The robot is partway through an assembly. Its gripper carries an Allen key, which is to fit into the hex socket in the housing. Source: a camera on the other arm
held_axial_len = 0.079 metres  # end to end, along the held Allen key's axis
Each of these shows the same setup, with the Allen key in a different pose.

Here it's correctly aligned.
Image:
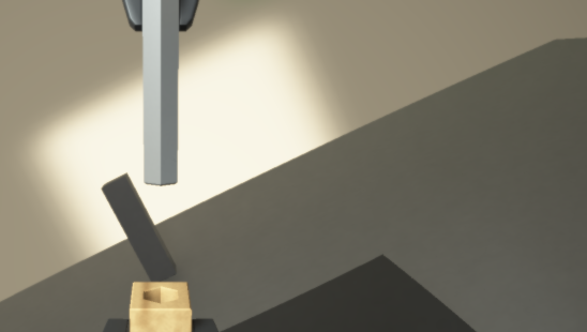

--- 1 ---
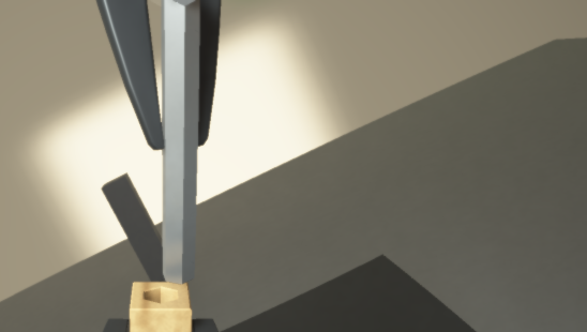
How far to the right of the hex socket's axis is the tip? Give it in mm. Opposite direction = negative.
4.6
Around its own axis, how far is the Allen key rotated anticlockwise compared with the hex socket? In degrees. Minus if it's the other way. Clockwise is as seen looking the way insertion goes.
9.6
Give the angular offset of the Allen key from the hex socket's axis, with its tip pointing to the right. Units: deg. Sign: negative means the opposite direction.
0.3
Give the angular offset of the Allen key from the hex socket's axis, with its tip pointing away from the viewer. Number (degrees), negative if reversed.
7.9
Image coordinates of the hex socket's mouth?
(160, 294)
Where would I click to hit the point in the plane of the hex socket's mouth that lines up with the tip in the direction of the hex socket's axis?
(178, 279)

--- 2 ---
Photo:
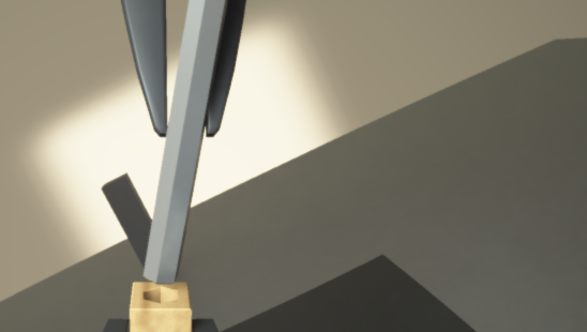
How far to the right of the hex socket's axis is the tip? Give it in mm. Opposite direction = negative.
-0.1
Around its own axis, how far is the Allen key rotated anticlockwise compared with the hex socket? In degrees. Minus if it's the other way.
-13.9
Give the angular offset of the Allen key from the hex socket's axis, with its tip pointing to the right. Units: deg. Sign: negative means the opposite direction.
-9.1
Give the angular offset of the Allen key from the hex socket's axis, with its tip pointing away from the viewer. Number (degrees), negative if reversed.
-0.2
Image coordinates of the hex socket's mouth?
(160, 294)
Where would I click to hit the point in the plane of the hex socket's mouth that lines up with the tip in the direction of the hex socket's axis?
(160, 294)

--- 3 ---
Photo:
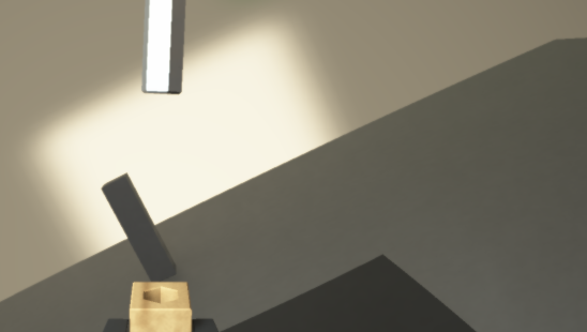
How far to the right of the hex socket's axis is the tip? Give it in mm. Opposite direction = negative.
0.2
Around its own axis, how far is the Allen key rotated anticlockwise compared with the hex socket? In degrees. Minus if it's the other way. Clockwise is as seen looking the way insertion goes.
16.3
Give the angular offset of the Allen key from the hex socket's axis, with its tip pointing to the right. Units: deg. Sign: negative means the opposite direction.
-2.3
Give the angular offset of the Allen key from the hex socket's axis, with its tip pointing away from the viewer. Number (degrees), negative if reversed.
-3.8
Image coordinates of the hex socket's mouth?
(160, 294)
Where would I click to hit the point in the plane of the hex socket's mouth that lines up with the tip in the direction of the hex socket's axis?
(161, 301)

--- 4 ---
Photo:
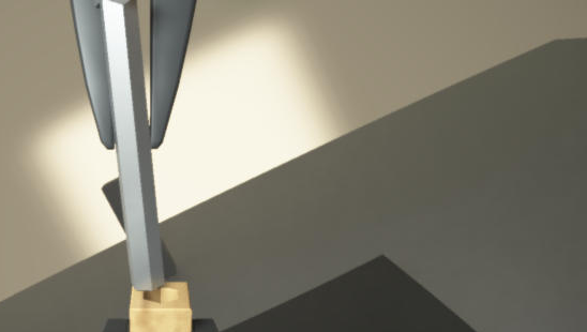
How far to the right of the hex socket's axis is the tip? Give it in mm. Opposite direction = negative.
-3.2
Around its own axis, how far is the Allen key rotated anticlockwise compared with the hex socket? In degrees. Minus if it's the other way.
14.9
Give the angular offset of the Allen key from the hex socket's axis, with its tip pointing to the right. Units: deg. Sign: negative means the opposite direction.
5.3
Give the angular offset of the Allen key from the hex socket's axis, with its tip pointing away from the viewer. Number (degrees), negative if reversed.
-0.1
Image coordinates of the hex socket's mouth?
(160, 294)
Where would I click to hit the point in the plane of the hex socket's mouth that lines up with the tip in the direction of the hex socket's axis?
(148, 287)

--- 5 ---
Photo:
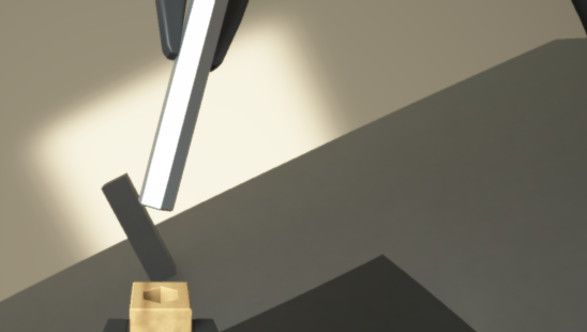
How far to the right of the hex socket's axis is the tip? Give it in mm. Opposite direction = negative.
-1.3
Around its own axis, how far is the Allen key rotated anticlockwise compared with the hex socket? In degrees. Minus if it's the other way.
12.5
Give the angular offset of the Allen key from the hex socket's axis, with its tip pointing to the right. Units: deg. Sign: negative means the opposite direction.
-14.3
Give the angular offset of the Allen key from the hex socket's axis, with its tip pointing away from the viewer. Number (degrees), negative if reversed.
-8.6
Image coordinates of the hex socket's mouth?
(160, 294)
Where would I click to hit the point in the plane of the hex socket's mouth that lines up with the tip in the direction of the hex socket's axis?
(155, 293)

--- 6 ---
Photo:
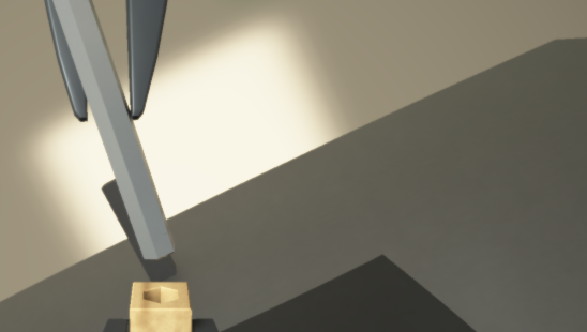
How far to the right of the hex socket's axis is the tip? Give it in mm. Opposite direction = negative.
-0.1
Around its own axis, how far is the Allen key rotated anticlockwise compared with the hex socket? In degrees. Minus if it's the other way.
-4.8
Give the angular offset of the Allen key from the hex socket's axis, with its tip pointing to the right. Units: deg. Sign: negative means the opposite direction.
17.8
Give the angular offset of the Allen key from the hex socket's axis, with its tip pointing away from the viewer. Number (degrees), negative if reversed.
1.2
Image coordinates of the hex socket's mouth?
(160, 294)
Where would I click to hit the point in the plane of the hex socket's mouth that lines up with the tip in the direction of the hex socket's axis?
(160, 287)
